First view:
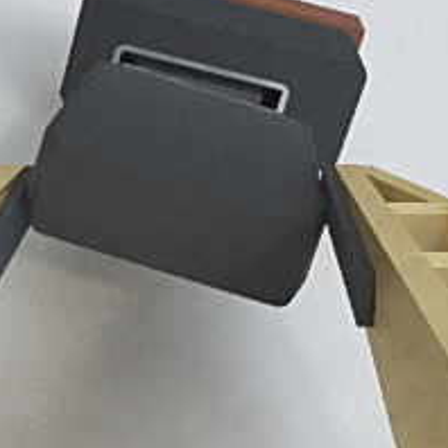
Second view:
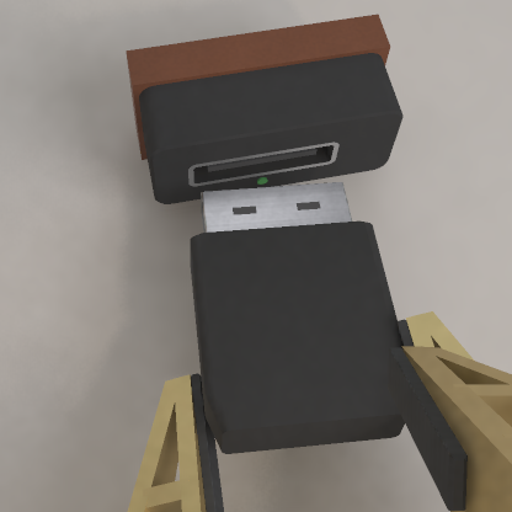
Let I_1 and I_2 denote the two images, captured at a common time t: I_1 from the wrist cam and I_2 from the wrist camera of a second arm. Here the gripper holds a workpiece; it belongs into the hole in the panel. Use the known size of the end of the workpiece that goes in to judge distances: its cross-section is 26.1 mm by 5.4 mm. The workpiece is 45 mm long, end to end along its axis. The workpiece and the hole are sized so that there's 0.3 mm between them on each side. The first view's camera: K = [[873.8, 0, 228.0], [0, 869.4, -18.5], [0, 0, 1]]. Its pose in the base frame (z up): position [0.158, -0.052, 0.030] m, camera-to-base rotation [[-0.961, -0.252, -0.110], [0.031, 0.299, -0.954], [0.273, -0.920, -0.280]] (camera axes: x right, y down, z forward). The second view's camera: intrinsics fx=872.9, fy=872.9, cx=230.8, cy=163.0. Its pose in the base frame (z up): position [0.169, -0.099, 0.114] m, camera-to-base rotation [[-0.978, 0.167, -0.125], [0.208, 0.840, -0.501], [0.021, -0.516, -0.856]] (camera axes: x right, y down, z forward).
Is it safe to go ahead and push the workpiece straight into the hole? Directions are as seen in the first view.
Not yet. Tilt the workpiece's tail end 3° right and 9° farther from the camera, pivoting on its tip. Then guide it straight in.
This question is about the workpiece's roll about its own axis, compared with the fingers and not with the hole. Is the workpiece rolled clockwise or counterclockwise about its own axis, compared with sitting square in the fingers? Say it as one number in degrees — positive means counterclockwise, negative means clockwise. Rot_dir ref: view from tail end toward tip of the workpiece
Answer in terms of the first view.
-18
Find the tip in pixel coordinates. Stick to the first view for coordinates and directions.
(198, 103)
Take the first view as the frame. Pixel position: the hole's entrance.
(198, 86)
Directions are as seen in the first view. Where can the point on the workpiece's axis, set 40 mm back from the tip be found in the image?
(175, 208)
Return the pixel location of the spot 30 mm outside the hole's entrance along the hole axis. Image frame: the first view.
(196, 183)
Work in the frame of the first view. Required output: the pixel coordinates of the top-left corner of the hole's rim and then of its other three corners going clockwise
(121, 49), (283, 90), (272, 122), (112, 83)
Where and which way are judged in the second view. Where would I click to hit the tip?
(271, 194)
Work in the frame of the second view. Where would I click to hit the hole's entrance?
(263, 164)
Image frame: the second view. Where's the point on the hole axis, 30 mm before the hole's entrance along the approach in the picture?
(302, 312)
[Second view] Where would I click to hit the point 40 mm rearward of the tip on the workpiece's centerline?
(307, 400)
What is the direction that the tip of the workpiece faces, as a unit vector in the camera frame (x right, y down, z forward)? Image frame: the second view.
[-0.11, -0.77, 0.62]
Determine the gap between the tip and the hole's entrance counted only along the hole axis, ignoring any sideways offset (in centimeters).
0.67 cm
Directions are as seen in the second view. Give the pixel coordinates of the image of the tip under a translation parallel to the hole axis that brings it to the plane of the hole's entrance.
(263, 163)
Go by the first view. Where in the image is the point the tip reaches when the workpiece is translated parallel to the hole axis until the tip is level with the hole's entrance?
(198, 85)
